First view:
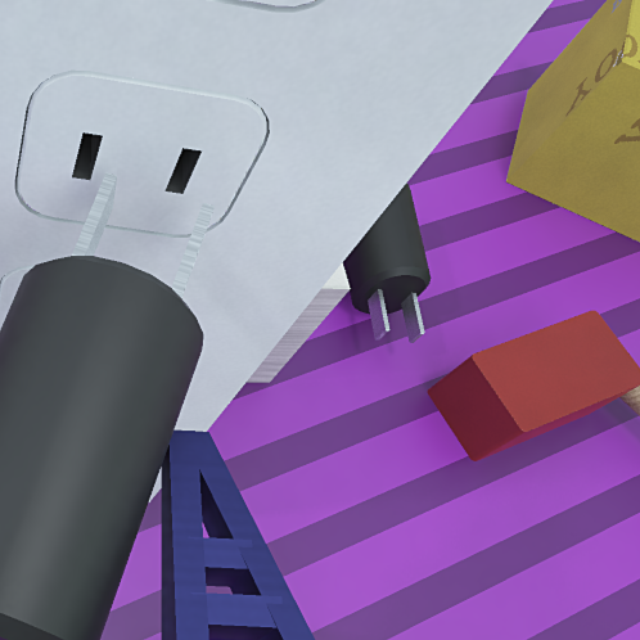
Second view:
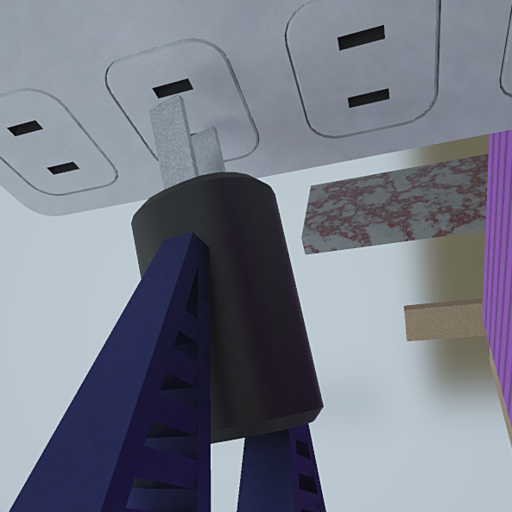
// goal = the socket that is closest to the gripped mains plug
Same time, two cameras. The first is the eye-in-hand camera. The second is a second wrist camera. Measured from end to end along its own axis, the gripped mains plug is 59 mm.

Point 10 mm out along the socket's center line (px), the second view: x=182, y=154
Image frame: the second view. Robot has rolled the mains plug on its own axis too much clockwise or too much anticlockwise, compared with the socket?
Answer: anticlockwise
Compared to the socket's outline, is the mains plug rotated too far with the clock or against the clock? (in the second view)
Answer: against
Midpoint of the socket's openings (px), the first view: x=135, y=164
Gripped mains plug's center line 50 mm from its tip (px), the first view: x=17, y=562
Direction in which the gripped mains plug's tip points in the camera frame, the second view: [-0.20, -0.97, 0.15]
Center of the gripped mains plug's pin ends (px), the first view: x=157, y=203
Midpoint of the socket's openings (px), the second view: x=186, y=114
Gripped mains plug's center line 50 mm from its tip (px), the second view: x=238, y=381
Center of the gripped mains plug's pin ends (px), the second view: x=184, y=118
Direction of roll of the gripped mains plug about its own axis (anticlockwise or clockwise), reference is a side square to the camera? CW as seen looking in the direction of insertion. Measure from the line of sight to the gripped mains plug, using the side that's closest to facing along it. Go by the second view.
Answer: Anticlockwise
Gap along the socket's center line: 4.6 mm
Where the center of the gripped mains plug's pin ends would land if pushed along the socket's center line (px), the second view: x=186, y=99
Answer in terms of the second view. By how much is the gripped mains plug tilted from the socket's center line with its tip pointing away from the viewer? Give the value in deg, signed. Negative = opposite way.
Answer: -11
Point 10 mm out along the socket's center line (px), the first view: x=135, y=226
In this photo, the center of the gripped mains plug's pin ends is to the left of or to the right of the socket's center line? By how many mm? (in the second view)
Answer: Left, 0.4 mm
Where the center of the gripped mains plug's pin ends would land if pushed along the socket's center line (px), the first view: x=156, y=176
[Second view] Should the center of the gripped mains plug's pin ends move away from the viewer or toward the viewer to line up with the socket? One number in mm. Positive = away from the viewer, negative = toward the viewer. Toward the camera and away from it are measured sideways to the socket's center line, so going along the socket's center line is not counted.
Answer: +3.5
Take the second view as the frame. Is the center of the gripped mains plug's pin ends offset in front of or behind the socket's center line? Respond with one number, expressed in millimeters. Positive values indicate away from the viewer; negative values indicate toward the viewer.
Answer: -3.5
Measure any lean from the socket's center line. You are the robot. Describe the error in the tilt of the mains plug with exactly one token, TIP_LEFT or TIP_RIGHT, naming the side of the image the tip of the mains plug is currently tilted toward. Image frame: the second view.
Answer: TIP_LEFT
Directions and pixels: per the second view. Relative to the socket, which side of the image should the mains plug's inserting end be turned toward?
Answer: Right
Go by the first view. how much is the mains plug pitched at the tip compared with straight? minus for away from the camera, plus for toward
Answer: +4°
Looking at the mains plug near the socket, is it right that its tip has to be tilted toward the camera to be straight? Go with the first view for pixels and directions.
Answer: No
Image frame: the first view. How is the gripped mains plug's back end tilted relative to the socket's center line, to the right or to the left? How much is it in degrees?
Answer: Left, 19 degrees
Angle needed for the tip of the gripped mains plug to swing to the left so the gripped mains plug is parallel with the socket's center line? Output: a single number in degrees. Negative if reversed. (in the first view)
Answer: +19
